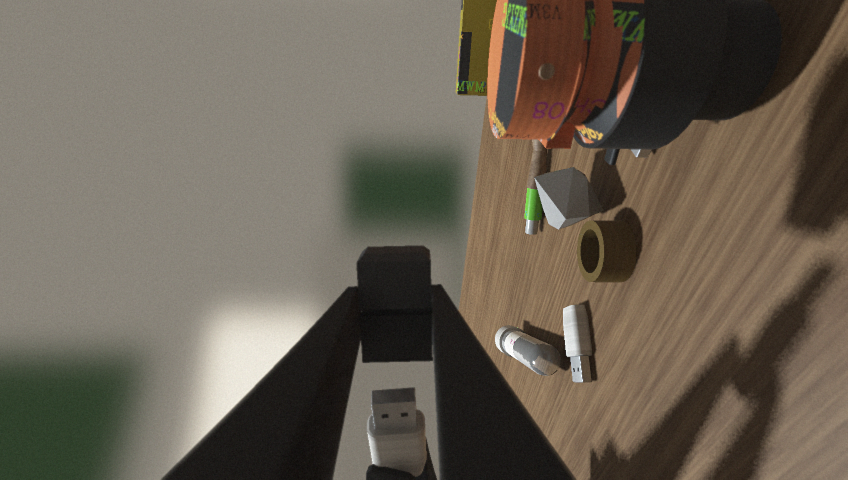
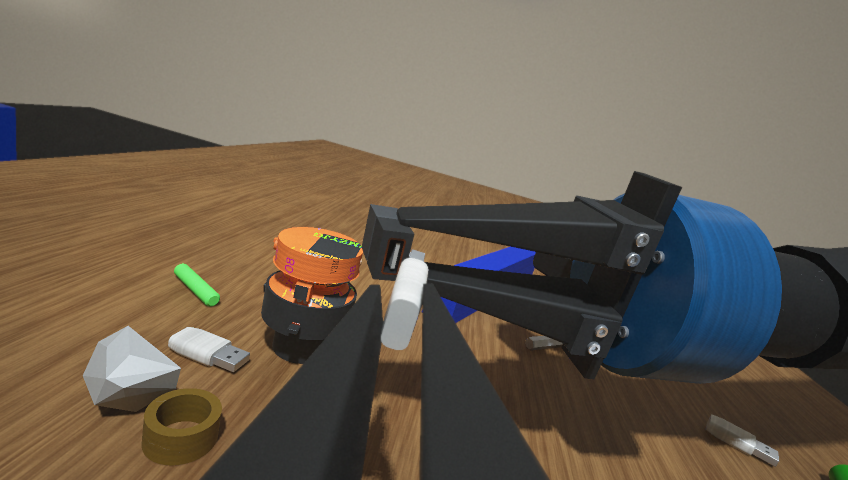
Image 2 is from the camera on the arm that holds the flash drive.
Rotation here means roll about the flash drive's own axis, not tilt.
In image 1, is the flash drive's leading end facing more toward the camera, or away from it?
toward
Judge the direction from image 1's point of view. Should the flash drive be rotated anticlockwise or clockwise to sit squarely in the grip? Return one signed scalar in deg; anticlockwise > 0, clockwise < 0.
-18.1
